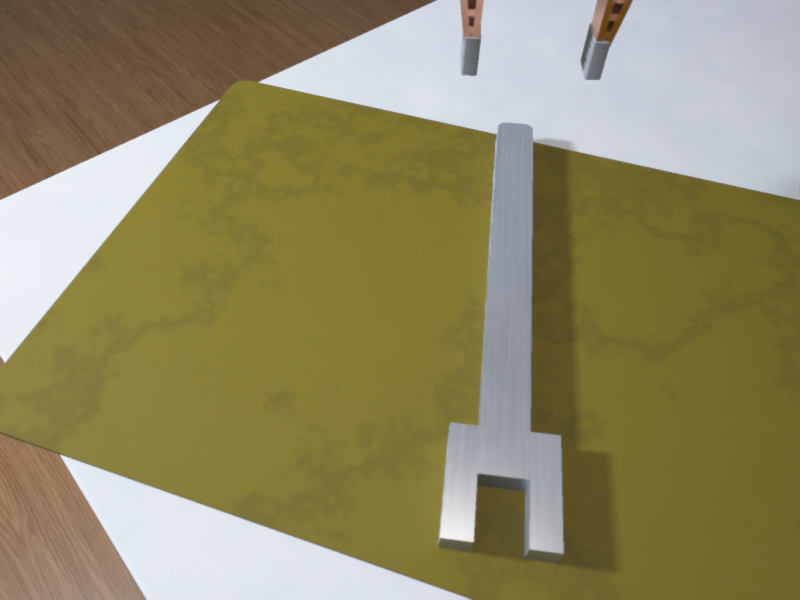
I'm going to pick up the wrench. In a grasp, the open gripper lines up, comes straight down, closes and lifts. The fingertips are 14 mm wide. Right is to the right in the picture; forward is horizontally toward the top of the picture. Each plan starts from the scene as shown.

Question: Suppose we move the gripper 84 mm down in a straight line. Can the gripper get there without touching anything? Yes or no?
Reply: Yes

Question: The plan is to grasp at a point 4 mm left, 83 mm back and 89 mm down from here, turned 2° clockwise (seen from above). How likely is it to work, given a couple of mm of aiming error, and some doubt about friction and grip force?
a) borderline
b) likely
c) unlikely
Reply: b

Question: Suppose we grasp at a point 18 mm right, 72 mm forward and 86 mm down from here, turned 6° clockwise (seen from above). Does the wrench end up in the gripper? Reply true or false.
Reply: false

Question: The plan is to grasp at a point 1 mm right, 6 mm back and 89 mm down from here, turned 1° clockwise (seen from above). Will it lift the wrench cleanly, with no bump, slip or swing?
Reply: No.

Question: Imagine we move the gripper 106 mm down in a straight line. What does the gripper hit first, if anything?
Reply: The table

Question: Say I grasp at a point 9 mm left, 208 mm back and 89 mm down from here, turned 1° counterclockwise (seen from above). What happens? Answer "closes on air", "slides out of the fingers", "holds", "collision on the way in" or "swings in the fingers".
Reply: collision on the way in

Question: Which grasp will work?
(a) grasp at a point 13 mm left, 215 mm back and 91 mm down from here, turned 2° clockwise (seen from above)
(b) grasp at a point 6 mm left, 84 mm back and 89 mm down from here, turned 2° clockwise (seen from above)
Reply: (b)

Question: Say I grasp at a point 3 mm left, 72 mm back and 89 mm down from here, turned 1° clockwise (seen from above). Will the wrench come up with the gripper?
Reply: Yes

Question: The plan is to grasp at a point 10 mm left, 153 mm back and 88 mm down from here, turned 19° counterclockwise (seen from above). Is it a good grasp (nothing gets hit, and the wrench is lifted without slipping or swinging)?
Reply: No

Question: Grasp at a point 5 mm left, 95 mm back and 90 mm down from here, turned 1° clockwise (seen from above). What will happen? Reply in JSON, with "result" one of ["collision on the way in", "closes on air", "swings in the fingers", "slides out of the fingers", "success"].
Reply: {"result": "success"}

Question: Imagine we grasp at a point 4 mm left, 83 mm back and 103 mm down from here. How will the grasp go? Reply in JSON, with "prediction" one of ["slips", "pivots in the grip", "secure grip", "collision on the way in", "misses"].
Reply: {"prediction": "collision on the way in"}
